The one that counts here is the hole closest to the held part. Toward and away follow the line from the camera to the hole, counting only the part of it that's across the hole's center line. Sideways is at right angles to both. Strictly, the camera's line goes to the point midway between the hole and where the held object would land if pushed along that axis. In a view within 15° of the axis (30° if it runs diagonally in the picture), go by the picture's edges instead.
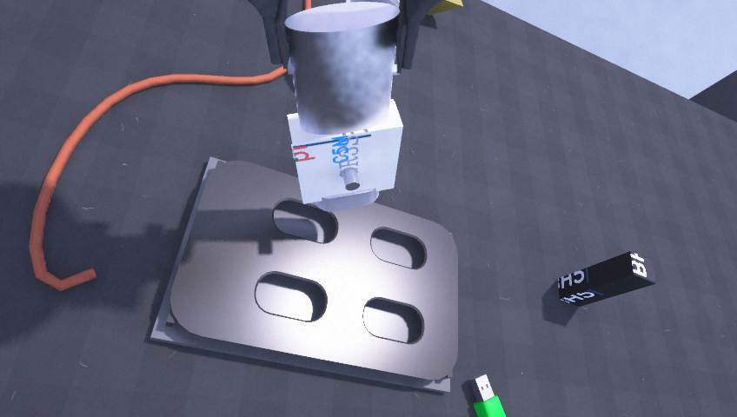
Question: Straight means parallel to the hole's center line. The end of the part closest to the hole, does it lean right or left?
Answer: It leans right.

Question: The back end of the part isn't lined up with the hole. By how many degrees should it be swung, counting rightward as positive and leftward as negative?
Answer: +20.9°

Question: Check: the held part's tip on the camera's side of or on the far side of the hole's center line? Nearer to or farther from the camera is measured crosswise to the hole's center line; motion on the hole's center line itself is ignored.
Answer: Far side

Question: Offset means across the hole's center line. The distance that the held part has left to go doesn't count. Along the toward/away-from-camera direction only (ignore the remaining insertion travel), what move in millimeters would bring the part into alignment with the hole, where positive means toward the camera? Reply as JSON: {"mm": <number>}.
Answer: {"mm": 11.1}

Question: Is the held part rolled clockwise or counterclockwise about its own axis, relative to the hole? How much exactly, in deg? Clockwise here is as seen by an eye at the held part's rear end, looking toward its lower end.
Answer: Counterclockwise, 18.2 deg

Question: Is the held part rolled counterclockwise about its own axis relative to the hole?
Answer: Yes

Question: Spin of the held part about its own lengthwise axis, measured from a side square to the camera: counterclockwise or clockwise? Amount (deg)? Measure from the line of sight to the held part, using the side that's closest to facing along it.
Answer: Counterclockwise, 10.5 deg

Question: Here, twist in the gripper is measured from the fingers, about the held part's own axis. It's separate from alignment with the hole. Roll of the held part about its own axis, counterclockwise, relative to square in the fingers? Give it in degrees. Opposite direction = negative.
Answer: 13.8

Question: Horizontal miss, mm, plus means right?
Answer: 7.0 mm

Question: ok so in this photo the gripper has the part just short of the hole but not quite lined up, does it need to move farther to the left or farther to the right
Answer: farther to the left

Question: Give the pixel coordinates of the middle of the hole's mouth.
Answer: (306, 220)

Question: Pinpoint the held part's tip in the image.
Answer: (346, 194)

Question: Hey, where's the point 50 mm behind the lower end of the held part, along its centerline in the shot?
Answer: (345, 127)

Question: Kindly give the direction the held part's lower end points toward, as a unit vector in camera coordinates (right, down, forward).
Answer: [-0.03, 0.50, 0.87]

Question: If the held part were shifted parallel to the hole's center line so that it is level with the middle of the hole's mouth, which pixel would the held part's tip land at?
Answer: (328, 215)

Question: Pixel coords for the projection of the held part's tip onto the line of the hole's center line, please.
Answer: (322, 200)
